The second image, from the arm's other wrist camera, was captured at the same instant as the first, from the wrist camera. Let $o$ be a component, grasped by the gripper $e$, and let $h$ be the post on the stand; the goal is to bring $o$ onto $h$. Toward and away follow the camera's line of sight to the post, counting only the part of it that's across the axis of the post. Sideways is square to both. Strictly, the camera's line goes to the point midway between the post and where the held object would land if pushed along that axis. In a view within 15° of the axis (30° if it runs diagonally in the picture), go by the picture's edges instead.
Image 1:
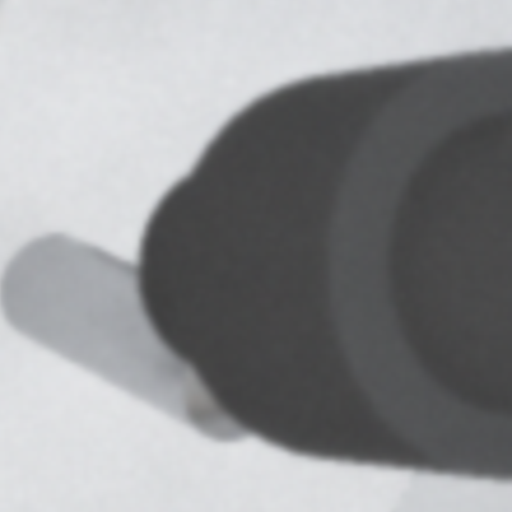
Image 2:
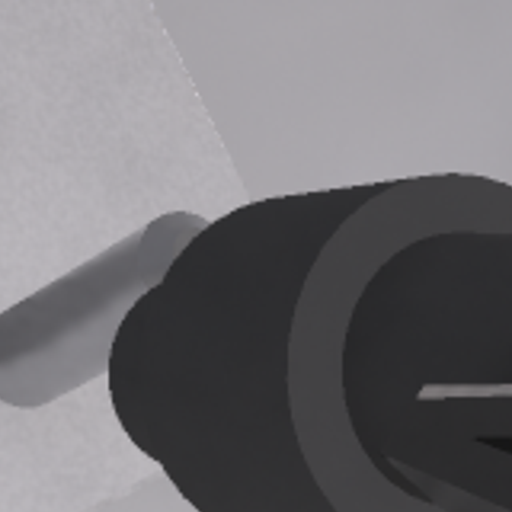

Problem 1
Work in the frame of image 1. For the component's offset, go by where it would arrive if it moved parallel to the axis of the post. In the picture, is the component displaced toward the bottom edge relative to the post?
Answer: No
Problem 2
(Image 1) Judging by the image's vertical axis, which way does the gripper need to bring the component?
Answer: Down
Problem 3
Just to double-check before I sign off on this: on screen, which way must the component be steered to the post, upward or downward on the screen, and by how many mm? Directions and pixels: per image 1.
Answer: Downward, 7 mm
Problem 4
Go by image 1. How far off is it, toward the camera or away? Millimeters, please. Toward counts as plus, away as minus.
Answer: +8 mm
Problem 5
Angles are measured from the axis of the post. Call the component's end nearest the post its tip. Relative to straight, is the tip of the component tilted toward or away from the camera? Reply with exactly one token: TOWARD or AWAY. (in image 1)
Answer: AWAY
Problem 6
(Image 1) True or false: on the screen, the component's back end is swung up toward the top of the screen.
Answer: True
